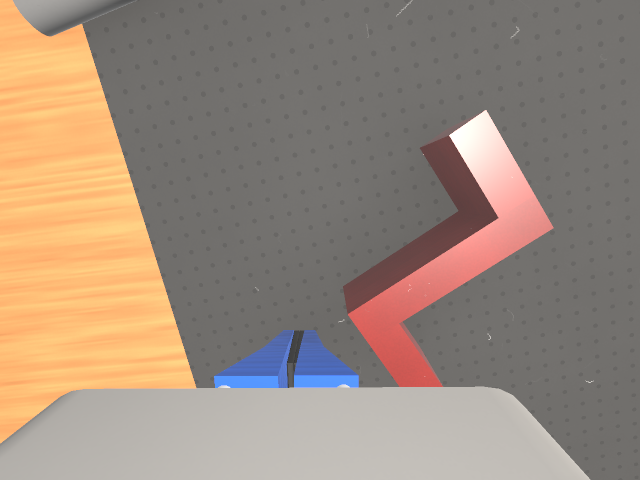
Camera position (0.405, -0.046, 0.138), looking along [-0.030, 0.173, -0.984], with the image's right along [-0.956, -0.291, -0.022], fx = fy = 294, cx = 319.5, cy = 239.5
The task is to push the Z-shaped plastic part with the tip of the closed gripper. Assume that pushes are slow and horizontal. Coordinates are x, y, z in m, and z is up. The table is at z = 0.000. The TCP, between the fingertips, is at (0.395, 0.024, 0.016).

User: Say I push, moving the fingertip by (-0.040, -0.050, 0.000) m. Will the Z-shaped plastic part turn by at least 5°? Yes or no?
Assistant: No
